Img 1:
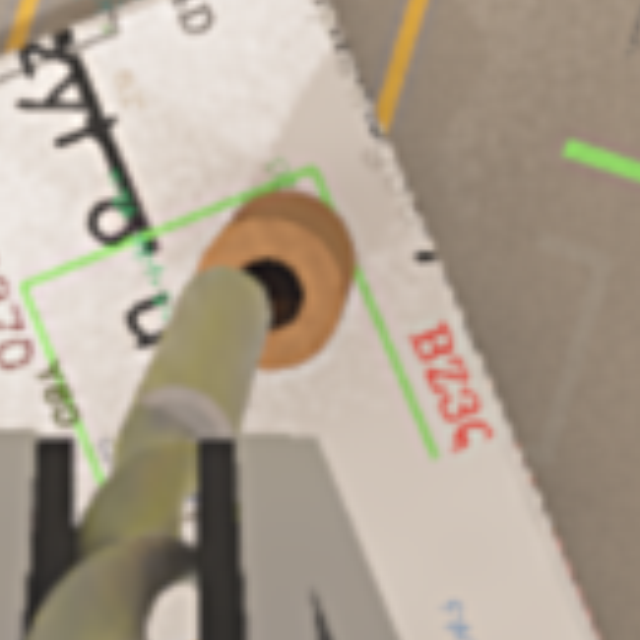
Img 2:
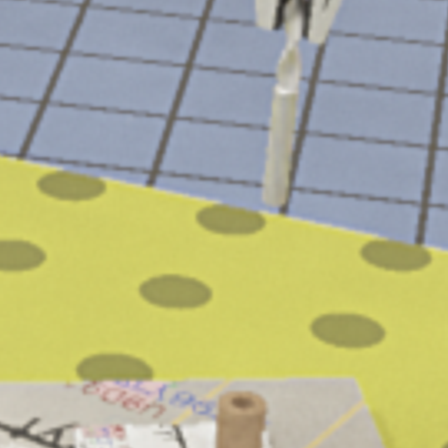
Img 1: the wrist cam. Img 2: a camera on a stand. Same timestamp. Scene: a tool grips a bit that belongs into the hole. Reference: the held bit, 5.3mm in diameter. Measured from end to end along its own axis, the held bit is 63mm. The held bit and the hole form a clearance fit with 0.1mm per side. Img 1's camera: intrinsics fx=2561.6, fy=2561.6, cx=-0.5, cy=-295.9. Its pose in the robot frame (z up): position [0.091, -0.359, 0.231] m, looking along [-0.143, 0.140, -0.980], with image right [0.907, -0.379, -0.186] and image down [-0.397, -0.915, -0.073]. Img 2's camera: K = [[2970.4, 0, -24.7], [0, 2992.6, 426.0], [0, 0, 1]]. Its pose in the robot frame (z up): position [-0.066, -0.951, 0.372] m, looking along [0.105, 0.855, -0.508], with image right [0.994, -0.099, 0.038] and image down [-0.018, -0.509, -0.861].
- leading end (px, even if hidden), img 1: x=223, y=311
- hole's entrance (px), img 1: x=267, y=294
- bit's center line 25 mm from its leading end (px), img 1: x=182, y=428
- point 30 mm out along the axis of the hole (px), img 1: x=227, y=367
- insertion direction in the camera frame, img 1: [0.19, 0.07, 0.98]
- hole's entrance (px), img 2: x=242, y=402
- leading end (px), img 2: x=273, y=201
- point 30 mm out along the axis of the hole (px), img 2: x=253, y=284
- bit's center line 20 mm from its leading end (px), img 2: x=283, y=120
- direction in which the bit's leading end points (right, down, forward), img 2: [-0.04, 0.83, 0.56]
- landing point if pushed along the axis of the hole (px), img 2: x=255, y=391
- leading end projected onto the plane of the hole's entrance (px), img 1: x=287, y=209

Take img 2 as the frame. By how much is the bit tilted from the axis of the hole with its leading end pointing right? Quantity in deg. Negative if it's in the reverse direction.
-1

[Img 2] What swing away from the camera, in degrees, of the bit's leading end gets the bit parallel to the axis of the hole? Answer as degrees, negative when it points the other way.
-3

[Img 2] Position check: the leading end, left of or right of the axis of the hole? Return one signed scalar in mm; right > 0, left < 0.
+2.6

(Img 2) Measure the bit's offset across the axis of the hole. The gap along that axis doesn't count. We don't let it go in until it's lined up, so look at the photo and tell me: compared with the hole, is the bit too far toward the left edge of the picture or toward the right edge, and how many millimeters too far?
Toward the right edge, 2.6 mm

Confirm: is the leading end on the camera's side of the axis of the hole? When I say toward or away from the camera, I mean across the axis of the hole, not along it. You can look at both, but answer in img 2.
no

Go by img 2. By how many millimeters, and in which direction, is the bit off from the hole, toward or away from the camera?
5.9 mm away from the camera
